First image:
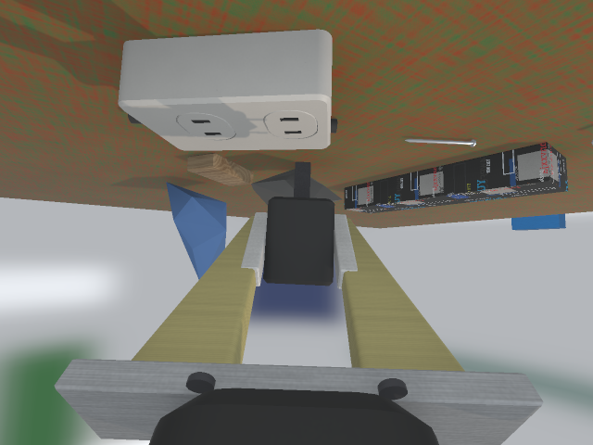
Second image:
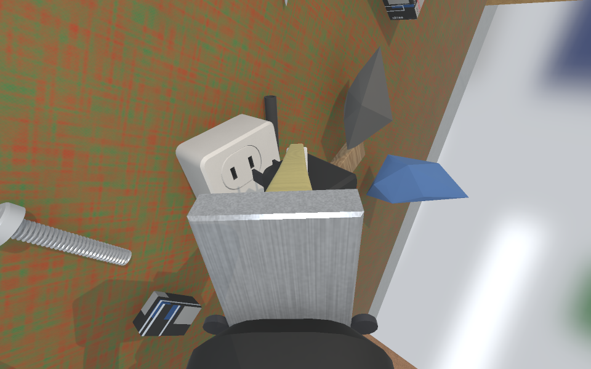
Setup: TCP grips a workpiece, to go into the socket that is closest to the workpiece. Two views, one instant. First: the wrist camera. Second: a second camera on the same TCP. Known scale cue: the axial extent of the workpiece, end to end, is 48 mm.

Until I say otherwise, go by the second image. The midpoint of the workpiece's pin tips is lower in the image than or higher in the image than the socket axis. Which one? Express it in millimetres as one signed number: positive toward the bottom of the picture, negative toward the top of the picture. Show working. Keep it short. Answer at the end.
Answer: Tip at x=263, y=169, socket at x=242, y=167
Gap along the axis ≈ 18.6 mm
Pushed straight in, it lands at x=240, y=159
Its miss has a component of 6.7 px toward the top of the picture
Scale that way ≈ 1.8 px/mm
Offset = 6.7 / 1.8 = 3.7 mm
Final answer: -3.7
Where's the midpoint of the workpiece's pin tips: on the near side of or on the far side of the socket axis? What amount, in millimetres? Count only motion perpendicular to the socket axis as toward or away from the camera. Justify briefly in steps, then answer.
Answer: The second image: tip at x=263, y=169, socket at x=242, y=167
The first image: tip at x=302, y=168, socket at x=291, y=126
Let g be the gap along the axis, d the offset away from the second image's camera, and s the offset downward in the second image
s ≈ -3.7 mm
In the second image it looks 9.7 mm out along the axis: 0.68 g + 0.73 d + 0.01 s = 9.7
In the first image it looks 16.7 mm out along the axis: 0.91 g + 0.31 d - 0.27 s = 16.7
Solving: g = 18.6 mm, d = -4.0 mm
Final answer: near side, 4.0 mm
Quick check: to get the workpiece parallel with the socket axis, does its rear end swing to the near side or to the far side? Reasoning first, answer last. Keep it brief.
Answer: Tip at x=263, y=169
10 mm back along its center line: x=276, y=176
If it were straight, that would be at x=277, y=175
The difference has a component of 0.7 px to the near side
At about 1.31 px/mm, that's 0.7 / 1.31 = 0.5 mm
Its rear end leans asin(0.5 / 10) = 3° that way, so its tip points to the far side
Final answer: far side
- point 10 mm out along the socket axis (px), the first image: x=290, y=148
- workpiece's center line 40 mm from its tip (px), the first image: x=298, y=263
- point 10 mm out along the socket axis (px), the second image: x=254, y=173
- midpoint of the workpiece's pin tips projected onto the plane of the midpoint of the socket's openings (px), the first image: x=303, y=126
